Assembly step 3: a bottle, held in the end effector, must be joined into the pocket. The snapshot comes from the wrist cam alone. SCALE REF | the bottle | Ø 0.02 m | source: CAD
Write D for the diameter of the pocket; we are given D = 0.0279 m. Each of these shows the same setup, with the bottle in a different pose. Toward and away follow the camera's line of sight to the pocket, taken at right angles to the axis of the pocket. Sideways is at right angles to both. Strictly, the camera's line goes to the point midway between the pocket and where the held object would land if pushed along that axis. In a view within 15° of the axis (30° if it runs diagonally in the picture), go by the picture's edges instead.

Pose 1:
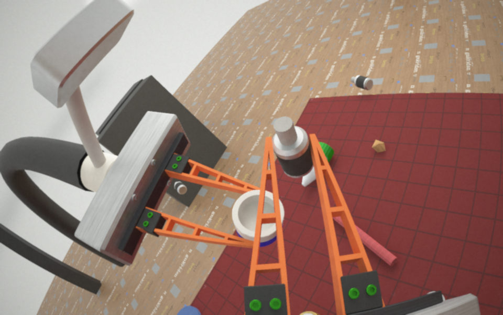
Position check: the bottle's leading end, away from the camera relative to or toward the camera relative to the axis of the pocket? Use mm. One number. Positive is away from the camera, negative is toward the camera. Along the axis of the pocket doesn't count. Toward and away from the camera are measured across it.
19.6

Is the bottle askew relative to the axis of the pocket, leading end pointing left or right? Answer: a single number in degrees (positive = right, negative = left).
16.4

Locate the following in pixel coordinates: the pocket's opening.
(258, 212)

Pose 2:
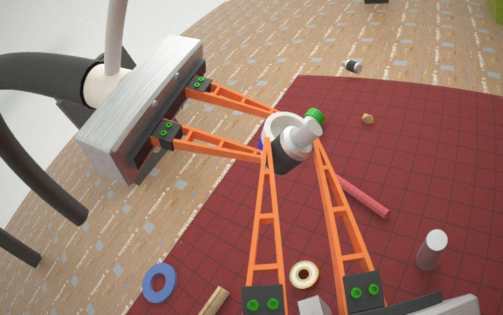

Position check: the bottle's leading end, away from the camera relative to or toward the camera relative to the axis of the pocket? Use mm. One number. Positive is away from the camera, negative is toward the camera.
-34.2

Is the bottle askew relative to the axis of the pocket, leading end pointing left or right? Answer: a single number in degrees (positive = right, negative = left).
-17.8

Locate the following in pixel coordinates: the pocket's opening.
(289, 130)
